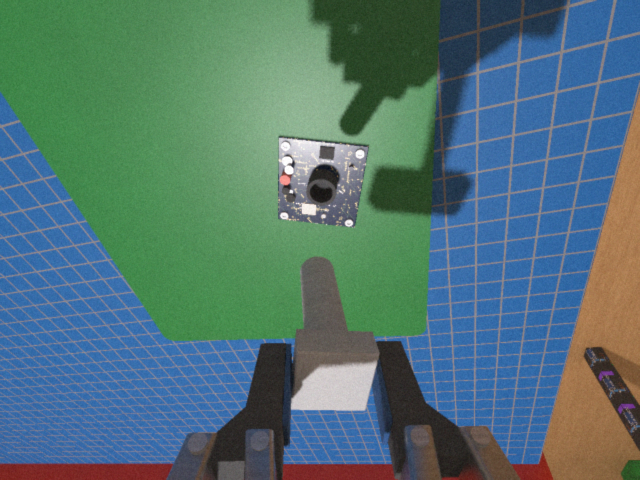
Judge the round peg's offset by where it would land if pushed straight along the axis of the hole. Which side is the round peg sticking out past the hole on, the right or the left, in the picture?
right

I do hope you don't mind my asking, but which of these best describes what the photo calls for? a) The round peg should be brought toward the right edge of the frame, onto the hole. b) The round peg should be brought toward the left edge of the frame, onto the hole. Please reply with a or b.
b

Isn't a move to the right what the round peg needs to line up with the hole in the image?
No

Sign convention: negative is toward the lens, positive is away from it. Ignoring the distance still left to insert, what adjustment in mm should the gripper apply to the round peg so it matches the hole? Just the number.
9.9

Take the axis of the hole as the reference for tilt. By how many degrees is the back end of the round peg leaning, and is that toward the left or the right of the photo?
8°, toward the right.

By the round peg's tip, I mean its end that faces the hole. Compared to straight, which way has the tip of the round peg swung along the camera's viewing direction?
Away from the camera
